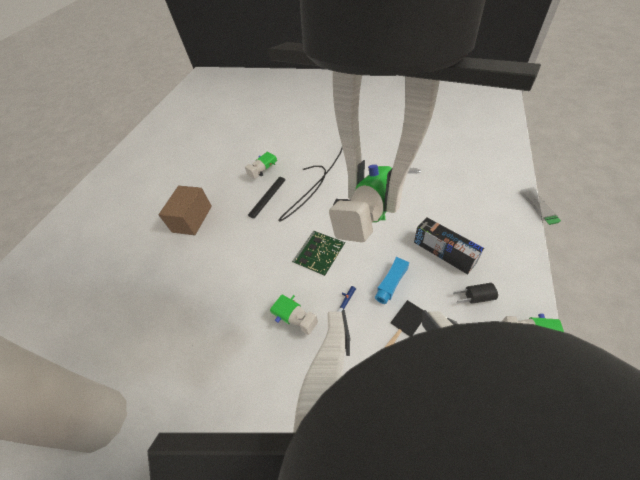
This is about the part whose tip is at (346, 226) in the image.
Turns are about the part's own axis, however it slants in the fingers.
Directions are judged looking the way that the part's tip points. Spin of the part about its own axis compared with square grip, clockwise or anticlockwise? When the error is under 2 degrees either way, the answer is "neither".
clockwise

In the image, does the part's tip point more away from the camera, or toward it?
toward

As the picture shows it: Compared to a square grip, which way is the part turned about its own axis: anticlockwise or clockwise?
anticlockwise
